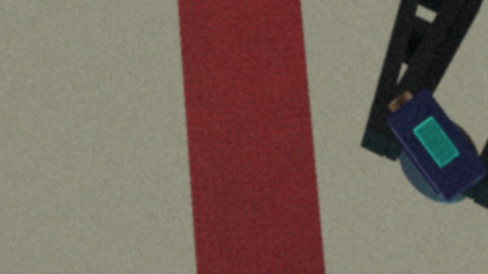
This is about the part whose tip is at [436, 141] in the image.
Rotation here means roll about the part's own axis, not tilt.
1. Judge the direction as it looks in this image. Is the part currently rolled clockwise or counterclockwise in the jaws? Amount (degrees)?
clockwise, 27°
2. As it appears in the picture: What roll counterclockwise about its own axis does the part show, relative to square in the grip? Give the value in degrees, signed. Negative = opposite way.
-27
